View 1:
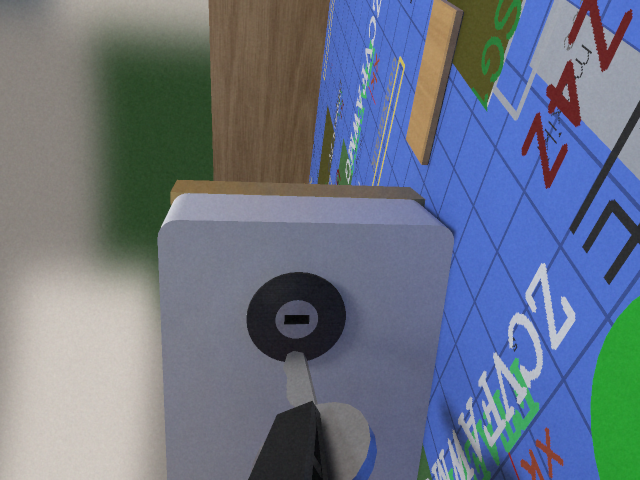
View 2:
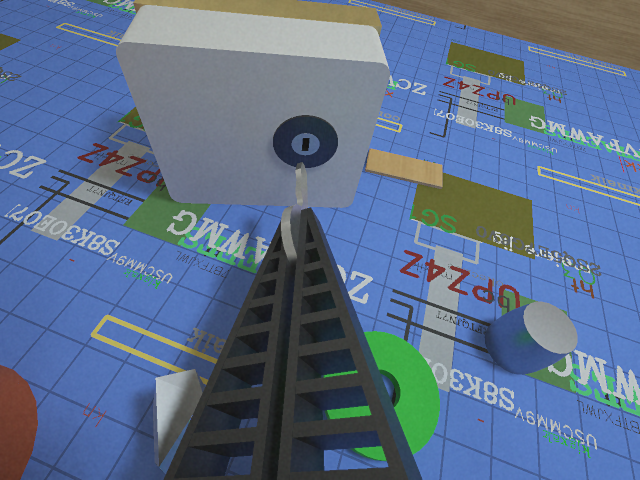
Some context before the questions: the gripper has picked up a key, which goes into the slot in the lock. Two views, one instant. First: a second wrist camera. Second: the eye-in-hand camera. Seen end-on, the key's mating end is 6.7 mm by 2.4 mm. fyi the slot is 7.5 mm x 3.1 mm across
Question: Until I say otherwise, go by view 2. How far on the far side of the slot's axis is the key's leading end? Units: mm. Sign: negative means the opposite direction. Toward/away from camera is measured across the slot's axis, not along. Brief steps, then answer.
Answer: View 2: tip at (300, 164), slot at (305, 144)
View 1: tip at (292, 355), slot at (296, 319)
Let g be the gap along the axis, d the offset away from view 2's camera, and s the offset to the right in view 2
s ≈ -2.4 mm
In view 2 it looks 8.0 mm out along the axis: 0.65 g + 0.76 d + 0.01 s = 8.0
In view 1 it looks -3.0 mm across the axis (right is positive): 0.99 d + 0.13 s = -3.0
Solving: g = 15.5 mm, d = -2.7 mm
=> -2.7
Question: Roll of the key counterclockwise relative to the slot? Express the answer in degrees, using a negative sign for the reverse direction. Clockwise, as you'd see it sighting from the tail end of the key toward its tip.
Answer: +29
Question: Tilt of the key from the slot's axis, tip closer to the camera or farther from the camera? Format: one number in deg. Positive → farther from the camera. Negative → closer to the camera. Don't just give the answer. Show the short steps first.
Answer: If it were straight, the key would be seen about 44° from end-on
It's seen about 45° from end-on
Its tail end leans 45 - 44 = 1° farther from the camera, so its tip points closer to the camera
=> -1
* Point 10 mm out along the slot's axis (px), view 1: (300, 336)
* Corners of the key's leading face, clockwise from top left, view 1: (287, 354), (293, 350), (297, 357), (291, 360)
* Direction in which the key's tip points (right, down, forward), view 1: [-0.15, -0.33, 0.93]
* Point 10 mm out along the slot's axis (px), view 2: (306, 159)
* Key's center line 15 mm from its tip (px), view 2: (301, 191)
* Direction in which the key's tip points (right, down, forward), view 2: [-0.04, -0.83, 0.56]
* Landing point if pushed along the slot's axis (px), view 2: (300, 139)
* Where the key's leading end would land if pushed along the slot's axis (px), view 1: (288, 327)
